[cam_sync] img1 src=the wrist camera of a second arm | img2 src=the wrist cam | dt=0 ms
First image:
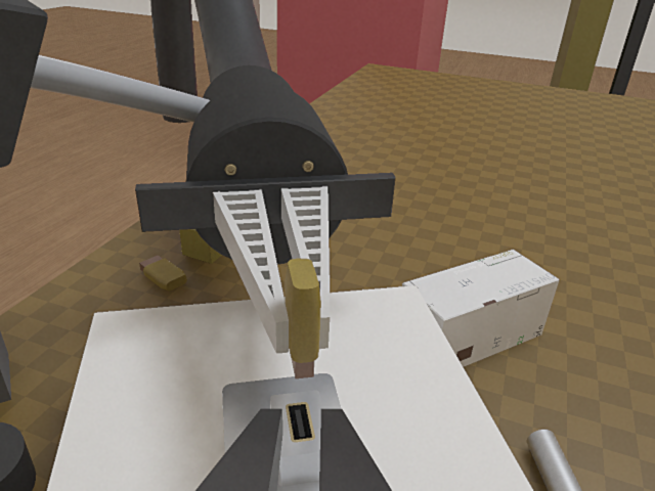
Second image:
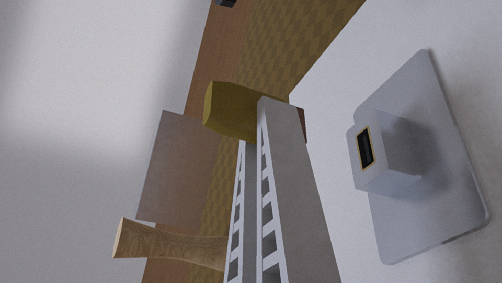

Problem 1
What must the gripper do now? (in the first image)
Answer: It's lined up and straight, so slide it straight in.

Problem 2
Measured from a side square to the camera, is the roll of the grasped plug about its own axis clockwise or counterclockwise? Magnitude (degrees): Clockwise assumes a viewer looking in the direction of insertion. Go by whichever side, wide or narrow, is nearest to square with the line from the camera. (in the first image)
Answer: 10° counterclockwise
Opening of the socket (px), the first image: (299, 421)
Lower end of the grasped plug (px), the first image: (301, 362)
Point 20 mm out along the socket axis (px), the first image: (300, 380)
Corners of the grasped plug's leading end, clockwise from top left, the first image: (288, 347), (306, 345), (314, 377), (295, 379)
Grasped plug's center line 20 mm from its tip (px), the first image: (302, 313)
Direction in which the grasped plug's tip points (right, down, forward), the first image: [-0.04, 0.85, 0.52]
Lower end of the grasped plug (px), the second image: (301, 130)
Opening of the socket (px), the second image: (365, 148)
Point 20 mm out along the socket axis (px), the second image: (320, 135)
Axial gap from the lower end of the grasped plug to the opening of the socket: 27.8 mm
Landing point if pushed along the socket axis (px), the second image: (365, 148)
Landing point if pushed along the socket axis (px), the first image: (299, 420)
